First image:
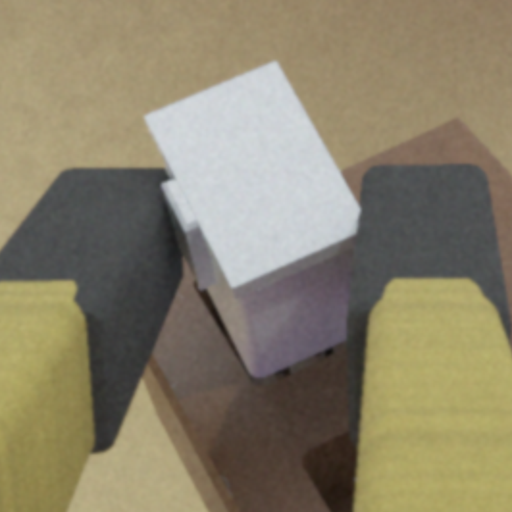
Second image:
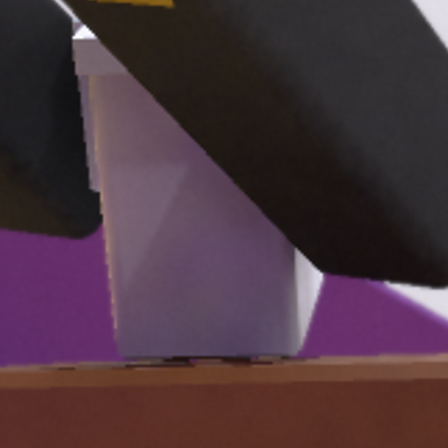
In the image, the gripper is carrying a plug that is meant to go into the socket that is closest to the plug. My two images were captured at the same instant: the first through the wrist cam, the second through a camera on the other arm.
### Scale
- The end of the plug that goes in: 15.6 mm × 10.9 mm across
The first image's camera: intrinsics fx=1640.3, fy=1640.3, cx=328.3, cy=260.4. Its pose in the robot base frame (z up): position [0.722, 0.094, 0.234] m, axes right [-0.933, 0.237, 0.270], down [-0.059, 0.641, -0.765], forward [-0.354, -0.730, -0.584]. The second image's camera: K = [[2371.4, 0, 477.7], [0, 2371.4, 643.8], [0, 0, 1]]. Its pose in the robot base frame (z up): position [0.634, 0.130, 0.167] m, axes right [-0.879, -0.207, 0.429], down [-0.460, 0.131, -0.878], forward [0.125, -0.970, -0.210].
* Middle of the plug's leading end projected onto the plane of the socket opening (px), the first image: (280, 305)
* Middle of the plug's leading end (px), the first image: (274, 284)
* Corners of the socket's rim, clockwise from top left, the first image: (188, 279), (301, 227), (377, 333), (256, 390)
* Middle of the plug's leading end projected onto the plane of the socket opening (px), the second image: (226, 360)
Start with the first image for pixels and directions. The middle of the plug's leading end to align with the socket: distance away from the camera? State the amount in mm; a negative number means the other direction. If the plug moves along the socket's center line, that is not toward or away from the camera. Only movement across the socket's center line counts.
0
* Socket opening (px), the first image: (280, 305)
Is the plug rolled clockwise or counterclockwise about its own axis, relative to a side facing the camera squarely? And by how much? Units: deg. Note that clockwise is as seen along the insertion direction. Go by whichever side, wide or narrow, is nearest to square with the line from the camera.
Counterclockwise, 16.0°
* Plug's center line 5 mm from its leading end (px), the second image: (217, 238)
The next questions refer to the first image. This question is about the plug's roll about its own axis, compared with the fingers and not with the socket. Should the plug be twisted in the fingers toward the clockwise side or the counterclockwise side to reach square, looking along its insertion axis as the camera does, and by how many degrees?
the clockwise side, 26.6 degrees
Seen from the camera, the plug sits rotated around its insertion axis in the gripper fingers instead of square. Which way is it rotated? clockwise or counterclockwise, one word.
counterclockwise
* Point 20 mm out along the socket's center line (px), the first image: (227, 133)
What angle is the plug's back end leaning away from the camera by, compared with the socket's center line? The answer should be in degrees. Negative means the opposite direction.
-18.9
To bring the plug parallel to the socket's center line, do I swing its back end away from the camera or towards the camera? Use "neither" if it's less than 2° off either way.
Away
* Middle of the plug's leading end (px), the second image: (224, 317)
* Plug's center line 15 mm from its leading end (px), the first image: (259, 196)
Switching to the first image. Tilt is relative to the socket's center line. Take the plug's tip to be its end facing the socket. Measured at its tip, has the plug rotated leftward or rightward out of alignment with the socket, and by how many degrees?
Leftward, 3.4°
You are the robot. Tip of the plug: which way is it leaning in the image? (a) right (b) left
b
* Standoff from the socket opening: 3 mm
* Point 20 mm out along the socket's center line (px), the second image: (213, 26)
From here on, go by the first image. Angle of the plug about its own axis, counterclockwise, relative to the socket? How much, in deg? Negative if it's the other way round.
-1.5
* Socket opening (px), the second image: (225, 360)
